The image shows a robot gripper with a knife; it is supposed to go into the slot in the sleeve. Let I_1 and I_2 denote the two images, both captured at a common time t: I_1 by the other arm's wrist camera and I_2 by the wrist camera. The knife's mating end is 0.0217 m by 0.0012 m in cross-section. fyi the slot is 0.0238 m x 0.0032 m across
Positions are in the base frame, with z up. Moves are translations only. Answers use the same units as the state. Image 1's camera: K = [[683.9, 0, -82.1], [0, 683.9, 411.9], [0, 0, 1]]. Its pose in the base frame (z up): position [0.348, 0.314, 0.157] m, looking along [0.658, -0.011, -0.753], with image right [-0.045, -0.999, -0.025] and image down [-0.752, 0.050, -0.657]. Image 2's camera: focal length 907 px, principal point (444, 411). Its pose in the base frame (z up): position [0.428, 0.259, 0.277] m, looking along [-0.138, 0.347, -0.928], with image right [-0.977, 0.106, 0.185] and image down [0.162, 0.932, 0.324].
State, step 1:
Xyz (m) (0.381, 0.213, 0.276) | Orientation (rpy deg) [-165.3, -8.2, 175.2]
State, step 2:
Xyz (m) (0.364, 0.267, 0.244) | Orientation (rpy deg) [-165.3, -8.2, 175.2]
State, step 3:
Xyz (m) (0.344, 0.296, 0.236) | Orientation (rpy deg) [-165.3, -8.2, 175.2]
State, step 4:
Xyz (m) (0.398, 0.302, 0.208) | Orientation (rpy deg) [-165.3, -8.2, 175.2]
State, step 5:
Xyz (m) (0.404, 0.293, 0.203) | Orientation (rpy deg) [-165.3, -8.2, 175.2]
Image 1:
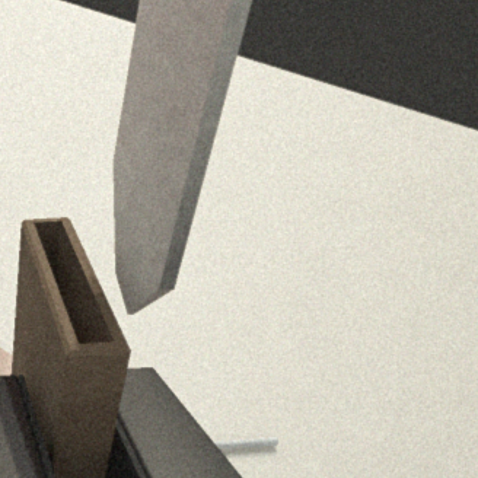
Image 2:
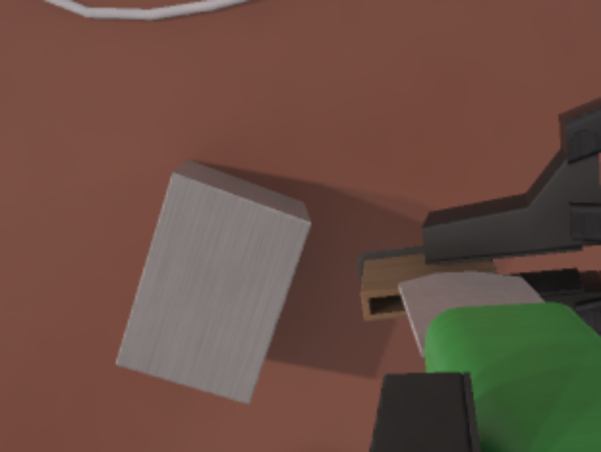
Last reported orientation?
[-165.3, -8.2, 175.2]

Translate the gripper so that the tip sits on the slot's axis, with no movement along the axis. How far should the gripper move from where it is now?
(0.005, 0.004, -0.001)

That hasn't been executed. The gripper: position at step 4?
(0.398, 0.302, 0.208)
